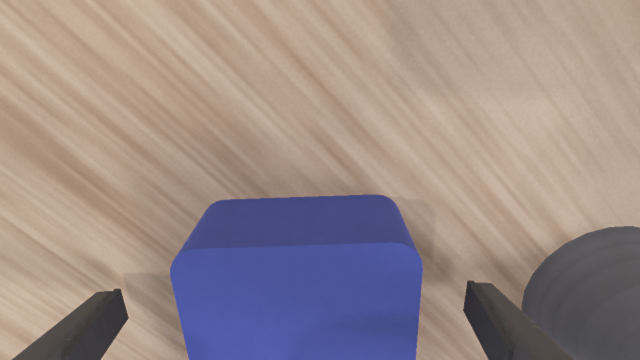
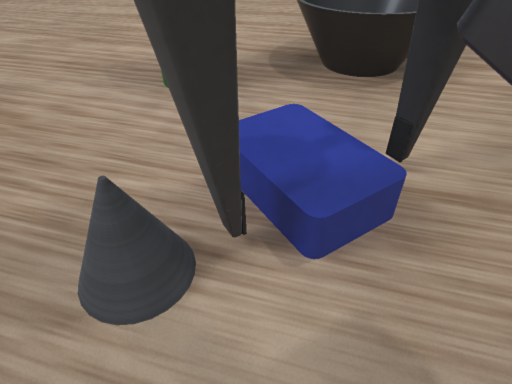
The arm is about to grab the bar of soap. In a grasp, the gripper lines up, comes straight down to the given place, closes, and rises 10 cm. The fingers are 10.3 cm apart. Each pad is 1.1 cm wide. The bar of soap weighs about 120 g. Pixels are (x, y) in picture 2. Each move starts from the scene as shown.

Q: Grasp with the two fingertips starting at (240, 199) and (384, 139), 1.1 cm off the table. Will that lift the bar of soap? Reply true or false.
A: true

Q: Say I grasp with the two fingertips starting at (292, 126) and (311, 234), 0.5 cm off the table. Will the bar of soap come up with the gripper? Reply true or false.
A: false

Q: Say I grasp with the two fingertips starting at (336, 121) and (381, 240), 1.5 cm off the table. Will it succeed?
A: No

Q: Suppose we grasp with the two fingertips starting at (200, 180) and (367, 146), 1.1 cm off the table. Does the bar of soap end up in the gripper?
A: Yes

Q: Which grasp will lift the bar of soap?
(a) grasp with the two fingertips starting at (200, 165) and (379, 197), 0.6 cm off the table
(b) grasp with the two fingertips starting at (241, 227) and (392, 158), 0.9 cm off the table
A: (b)

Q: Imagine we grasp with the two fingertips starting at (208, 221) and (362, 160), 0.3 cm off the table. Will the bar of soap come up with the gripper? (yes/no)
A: yes

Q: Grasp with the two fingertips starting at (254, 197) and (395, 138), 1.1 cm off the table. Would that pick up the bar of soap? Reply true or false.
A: true

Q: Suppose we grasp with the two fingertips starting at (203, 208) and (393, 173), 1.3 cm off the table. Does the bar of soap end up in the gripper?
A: Yes
